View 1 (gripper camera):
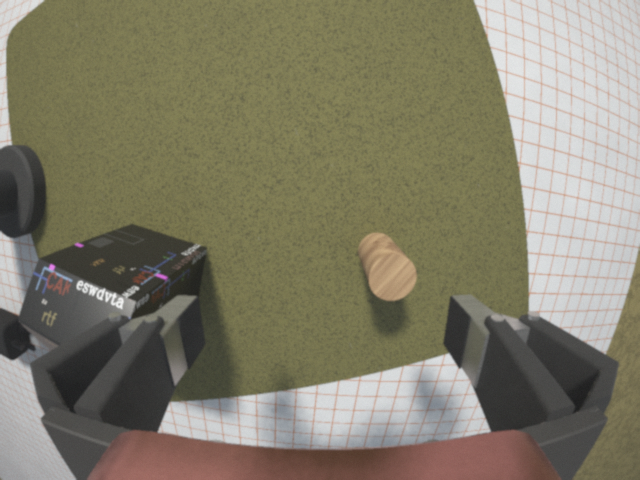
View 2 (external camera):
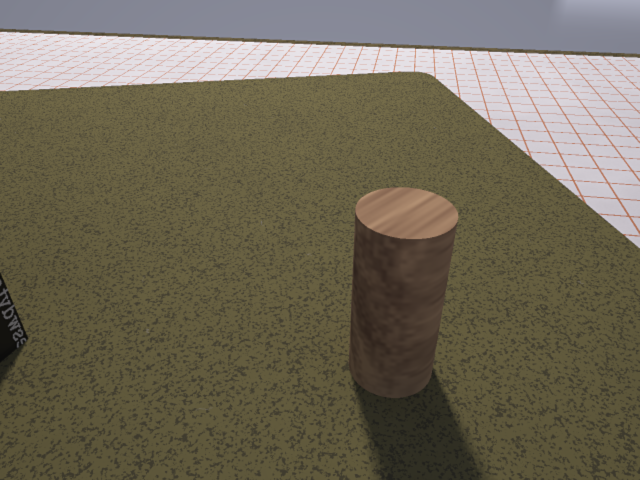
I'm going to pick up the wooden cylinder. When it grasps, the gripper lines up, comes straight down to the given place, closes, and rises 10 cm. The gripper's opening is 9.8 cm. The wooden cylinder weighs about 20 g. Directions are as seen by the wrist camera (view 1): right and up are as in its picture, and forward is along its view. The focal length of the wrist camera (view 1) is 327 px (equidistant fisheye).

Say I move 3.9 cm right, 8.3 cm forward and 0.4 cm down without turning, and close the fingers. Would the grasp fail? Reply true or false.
true

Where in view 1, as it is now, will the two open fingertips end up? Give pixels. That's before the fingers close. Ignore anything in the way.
(307, 297) and (454, 293)

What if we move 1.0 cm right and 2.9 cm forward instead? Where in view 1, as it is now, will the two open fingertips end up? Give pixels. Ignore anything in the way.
(241, 307) and (442, 305)

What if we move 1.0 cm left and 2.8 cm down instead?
(186, 382) and (419, 386)
